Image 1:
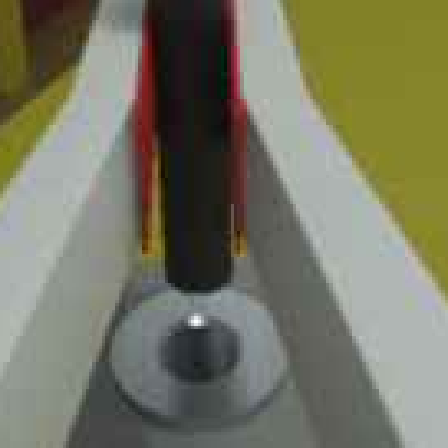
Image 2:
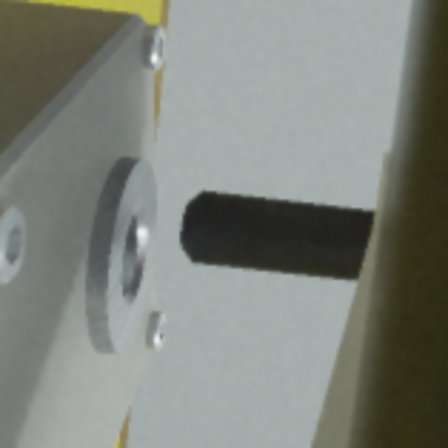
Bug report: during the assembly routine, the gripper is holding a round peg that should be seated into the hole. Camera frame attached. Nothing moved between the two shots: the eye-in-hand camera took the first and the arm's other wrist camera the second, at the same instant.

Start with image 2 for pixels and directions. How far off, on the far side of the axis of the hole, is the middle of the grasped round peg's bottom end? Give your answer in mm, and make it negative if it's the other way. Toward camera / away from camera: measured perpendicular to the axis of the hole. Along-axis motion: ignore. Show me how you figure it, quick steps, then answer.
Image 2: tip at (186, 225), hole at (135, 255)
Image 1: tip at (199, 278), hole at (198, 348)
Let g be the gap along the axis, d the offset away from image 2's camera, and s the offset downward in image 2
s ≈ -4.9 mm
In image 2 it looks 6.6 mm out along the axis: 0.98 g + 0.21 d = 6.6
In image 1 it looks 0.6 mm across the axis (right is positive): 0.55 d + 0.83 s = 0.6
Solving: g = 4.9 mm, d = 8.5 mm
So: +8.5

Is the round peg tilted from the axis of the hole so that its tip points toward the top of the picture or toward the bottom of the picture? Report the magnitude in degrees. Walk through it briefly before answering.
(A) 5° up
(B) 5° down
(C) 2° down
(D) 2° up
Tip at (186, 225)
20 mm back along its center line: (321, 240)
If it were straight, that would be at (322, 236)
The difference has a component of 4.2 px toward the bottom of the picture
At about 6.63 px/mm, that's 4.2 / 6.63 = 0.6 mm
Its tail end leans asin(0.6 / 20) = 2° that way, so its tip points toward the top of the picture
So: D

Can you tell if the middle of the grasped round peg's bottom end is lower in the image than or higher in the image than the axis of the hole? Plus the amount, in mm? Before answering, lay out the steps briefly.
Tip at (186, 225), hole at (135, 255)
Gap along the axis ≈ 5.0 mm
Pushed straight in, it lands at (151, 222)
Its miss has a component of 34.3 px toward the top of the picture
Scale that way ≈ 7.04 px/mm
Offset = 34.3 / 7.04 = 4.9 mm
So: 4.9 mm higher
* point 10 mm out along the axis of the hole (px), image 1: (196, 296)
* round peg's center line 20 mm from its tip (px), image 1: (195, 177)
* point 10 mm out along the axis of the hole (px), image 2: (209, 261)
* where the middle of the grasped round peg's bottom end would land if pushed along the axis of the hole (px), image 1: (200, 302)
